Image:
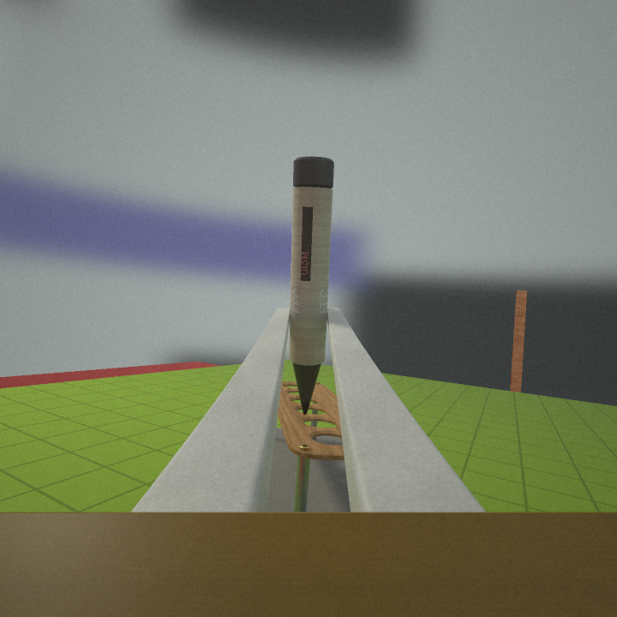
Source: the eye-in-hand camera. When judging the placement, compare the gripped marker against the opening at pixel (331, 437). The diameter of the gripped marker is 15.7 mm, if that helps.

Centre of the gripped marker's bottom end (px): x=305, y=413
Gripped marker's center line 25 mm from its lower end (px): x=306, y=361
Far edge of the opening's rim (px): x=331, y=431
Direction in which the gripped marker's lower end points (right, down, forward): [-0.03, 0.97, 0.23]
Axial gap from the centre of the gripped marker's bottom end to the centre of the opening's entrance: 8.2 mm
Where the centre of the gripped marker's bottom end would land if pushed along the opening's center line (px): x=303, y=432
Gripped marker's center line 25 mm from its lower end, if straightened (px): x=309, y=358

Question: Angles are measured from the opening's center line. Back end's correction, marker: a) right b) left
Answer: a

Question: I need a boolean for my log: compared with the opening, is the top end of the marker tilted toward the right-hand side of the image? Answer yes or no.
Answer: no

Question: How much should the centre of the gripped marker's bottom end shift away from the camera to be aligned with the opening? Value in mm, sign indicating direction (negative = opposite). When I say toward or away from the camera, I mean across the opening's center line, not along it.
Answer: -3.7

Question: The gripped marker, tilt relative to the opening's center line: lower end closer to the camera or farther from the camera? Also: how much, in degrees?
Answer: 15° farther

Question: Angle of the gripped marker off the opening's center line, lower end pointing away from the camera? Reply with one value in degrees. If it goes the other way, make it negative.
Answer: +15
